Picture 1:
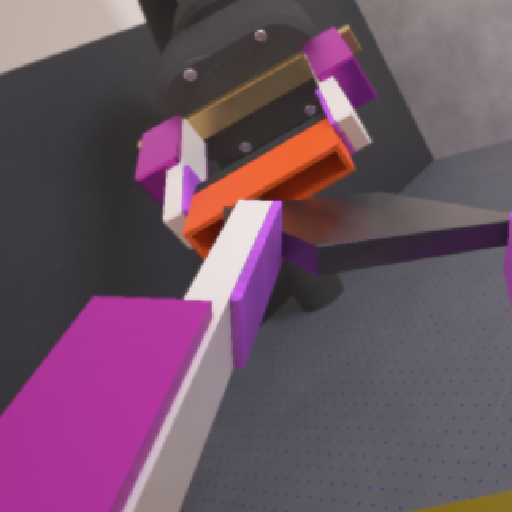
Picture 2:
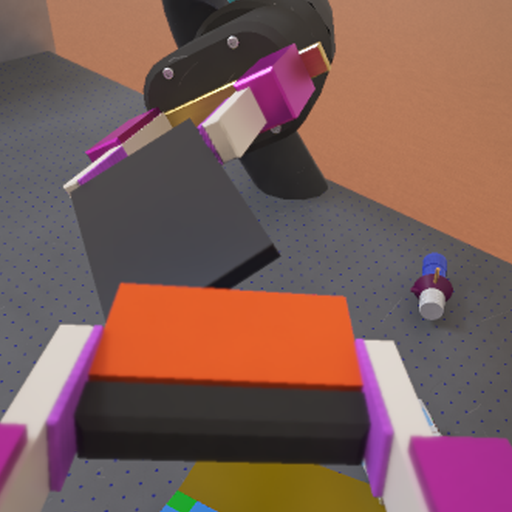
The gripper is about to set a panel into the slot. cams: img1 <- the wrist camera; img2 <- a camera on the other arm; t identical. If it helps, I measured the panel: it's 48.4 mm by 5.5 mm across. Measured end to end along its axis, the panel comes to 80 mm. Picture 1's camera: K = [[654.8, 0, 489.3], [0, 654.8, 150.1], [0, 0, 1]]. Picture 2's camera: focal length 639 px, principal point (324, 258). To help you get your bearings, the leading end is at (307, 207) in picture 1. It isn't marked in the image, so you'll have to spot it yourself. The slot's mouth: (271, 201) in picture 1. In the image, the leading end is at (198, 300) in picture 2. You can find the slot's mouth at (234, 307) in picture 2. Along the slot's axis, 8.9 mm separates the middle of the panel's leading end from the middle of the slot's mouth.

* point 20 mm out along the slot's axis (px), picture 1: (271, 227)
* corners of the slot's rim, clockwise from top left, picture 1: (191, 235), (335, 150), (347, 168), (205, 253)
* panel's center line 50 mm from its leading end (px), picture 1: (374, 226)
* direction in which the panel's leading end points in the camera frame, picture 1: [-0.55, -0.02, 0.83]
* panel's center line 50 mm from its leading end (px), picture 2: (154, 203)
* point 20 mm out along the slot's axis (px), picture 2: (237, 266)
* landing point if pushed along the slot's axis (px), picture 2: (195, 320)
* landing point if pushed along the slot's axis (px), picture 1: (305, 197)
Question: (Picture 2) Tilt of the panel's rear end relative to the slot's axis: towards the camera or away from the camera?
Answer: towards
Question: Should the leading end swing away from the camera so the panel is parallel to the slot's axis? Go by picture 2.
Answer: no
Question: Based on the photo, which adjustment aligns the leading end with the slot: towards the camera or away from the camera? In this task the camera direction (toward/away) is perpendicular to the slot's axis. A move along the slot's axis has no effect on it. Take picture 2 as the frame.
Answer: towards
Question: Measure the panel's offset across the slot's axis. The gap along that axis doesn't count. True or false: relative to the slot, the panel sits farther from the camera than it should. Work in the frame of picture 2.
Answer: True
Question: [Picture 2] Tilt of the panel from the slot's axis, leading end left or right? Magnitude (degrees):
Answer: right, 21°
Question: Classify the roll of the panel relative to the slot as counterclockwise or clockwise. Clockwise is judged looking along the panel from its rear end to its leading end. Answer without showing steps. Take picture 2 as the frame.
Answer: clockwise
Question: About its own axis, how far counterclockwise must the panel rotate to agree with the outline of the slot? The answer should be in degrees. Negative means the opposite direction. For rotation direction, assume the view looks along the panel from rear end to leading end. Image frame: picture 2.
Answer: 32
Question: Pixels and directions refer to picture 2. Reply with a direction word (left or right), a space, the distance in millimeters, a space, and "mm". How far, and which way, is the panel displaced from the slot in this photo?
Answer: left 9.1 mm
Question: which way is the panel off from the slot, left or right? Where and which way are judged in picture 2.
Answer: left
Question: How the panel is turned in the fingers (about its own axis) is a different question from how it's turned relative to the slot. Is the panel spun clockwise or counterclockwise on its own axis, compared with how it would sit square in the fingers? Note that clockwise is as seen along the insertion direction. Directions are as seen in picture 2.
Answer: counterclockwise
